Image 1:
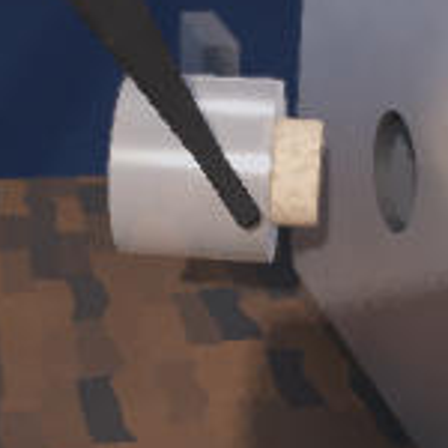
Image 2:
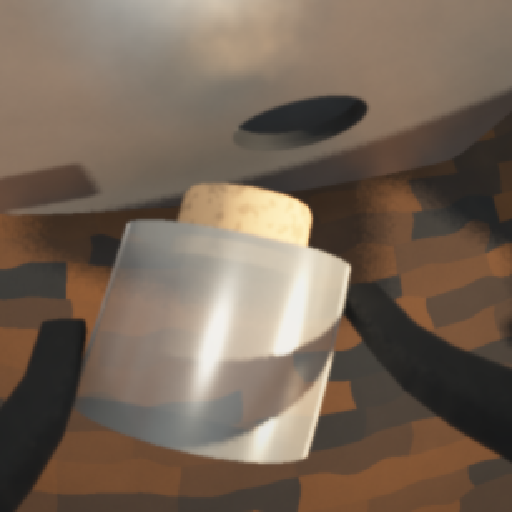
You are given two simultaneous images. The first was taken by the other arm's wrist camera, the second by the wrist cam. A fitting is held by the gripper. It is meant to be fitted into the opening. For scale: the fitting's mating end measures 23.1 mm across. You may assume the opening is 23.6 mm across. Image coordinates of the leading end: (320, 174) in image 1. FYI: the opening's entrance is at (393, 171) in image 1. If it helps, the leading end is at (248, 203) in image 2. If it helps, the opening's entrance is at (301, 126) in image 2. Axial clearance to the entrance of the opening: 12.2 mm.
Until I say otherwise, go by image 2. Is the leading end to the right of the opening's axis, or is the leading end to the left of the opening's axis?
Left
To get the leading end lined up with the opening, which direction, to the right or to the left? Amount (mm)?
Right, 11.8 mm
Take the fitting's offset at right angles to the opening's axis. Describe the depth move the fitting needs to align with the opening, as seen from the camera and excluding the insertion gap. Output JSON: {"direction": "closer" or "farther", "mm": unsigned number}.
{"direction": "closer", "mm": 1.3}
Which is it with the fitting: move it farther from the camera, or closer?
Move it closer to the camera, 1.3 mm.
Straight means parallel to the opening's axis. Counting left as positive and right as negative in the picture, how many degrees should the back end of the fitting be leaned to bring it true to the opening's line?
-20°
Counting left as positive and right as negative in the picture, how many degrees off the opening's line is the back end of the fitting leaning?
20°
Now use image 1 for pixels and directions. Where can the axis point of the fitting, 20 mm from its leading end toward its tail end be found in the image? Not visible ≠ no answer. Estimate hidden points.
(227, 168)
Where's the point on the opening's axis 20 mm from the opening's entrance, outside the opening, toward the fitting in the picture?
(300, 176)
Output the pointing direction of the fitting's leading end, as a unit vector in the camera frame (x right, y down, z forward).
[0.99, 0.06, -0.12]
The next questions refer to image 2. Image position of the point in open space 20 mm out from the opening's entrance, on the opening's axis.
(322, 231)
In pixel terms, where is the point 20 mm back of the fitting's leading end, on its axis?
(222, 311)
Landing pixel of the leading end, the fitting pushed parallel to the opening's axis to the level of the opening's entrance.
(238, 141)
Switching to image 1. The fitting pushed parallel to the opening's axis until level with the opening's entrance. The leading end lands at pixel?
(374, 171)
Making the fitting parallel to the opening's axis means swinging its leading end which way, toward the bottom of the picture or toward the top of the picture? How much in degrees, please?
Up, 6°
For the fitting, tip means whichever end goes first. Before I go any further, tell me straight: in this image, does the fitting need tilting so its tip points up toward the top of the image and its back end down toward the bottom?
Yes
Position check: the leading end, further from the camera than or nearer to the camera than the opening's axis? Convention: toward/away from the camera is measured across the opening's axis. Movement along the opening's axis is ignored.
Further
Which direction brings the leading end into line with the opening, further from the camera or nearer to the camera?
Nearer
